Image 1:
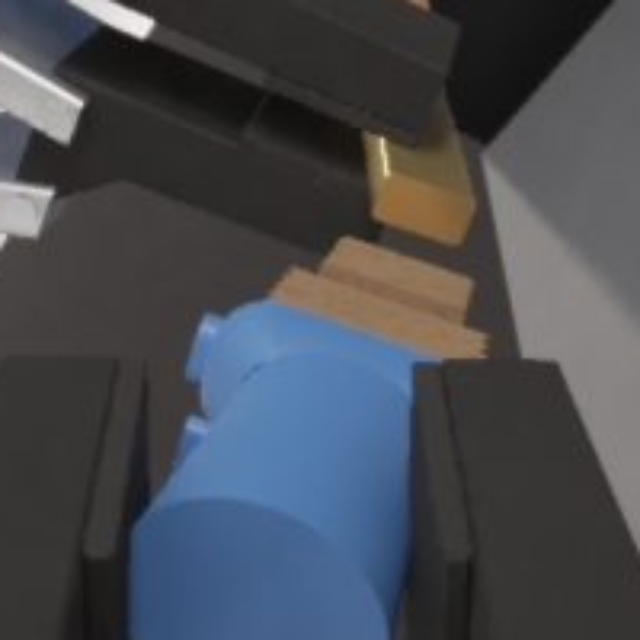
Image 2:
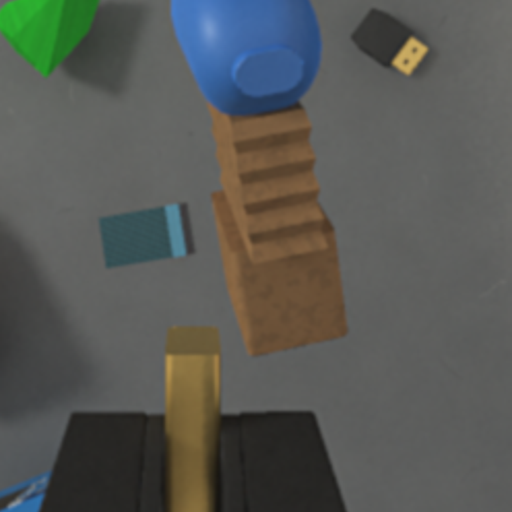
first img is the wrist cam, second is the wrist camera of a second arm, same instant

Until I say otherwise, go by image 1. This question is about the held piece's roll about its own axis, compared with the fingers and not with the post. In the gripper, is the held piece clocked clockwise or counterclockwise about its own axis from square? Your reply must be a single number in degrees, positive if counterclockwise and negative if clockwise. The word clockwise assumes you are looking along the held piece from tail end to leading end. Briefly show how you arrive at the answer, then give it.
Across its leading end, its midline runs from [328, 279] to [462, 326]
Square in the fingers, that would run from [325, 298] to [464, 307]
So it's rolled about 16° clockwise
Answer: -16
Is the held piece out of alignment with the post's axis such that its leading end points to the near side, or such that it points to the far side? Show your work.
Leading end at [394, 302]
50 mm back along its center line: [321, 458]
If it were straight, that would be at [437, 603]
The difference has a component of 140.0 px to the near side
At about 9.83 px/mm, that's 140.0 / 9.83 = 14.2 mm
Its tail end leans asin(14.2 / 50) = 16° that way, so its leading end points to the far side
Answer: Far side
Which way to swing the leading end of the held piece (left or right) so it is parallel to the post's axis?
Left
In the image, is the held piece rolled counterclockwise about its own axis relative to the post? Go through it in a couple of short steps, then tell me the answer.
Across its leading end, its midline runs from [328, 279] to [462, 326]
Matched to the post, that would run from [330, 273] to [459, 332]
So it's rolled about 5° counterclockwise
Answer: Yes
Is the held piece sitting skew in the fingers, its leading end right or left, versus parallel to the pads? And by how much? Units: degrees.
12° right
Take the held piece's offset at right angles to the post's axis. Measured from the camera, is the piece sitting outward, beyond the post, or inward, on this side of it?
Outward
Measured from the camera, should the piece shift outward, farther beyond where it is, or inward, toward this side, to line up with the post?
Inward
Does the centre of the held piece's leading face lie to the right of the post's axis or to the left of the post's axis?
Left
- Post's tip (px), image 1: [423, 209]
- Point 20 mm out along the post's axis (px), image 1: [441, 294]
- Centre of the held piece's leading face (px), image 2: [284, 309]
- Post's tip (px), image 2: [193, 340]
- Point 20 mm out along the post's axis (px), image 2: [193, 178]
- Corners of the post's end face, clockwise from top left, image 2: [167, 326], [218, 326], [221, 355], [164, 355]
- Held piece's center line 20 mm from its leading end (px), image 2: [261, 161]
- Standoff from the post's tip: 3.7 mm
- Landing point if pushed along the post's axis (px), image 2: [283, 339]
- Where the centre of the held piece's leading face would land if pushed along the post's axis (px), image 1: [392, 287]
